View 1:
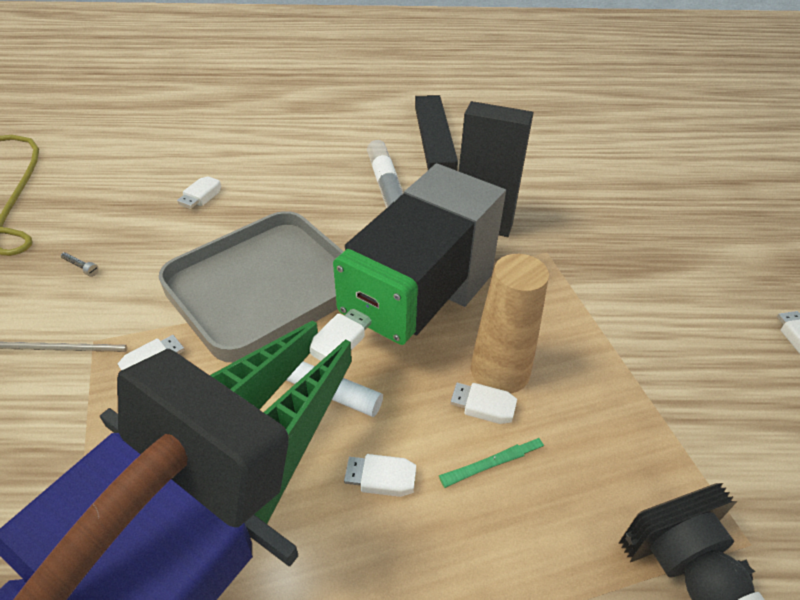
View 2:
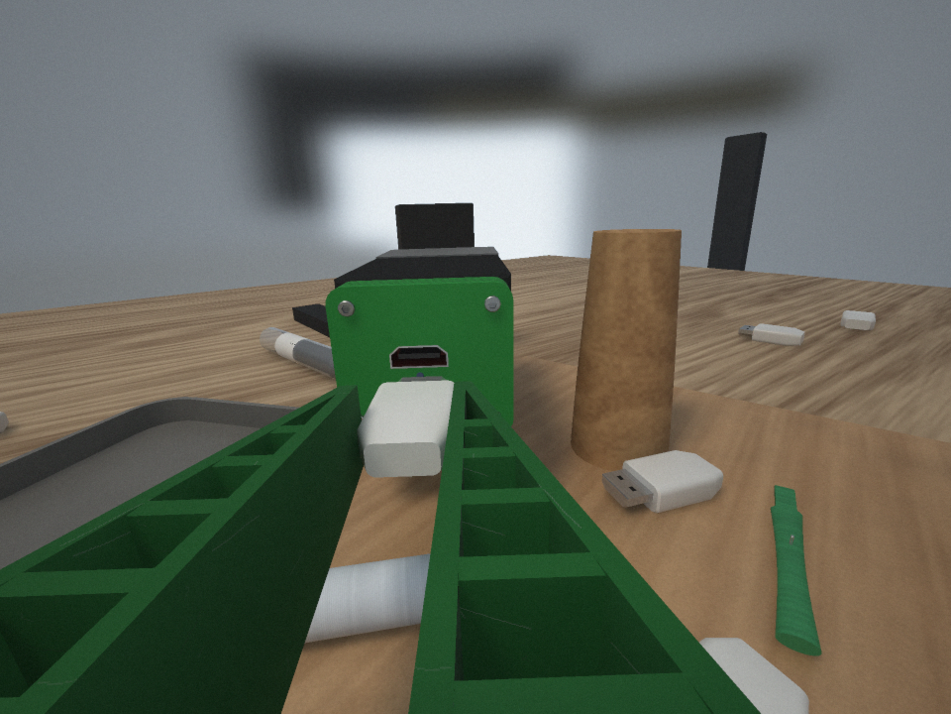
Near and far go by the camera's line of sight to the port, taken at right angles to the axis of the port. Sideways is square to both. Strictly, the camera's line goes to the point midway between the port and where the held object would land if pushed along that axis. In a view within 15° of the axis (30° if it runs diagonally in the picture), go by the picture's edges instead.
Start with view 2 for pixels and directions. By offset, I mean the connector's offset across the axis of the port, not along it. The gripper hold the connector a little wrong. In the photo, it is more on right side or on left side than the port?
Right side

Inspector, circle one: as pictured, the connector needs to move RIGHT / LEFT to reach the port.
Left

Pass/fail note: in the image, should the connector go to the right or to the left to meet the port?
To the left

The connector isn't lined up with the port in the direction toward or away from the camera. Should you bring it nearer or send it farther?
Nearer
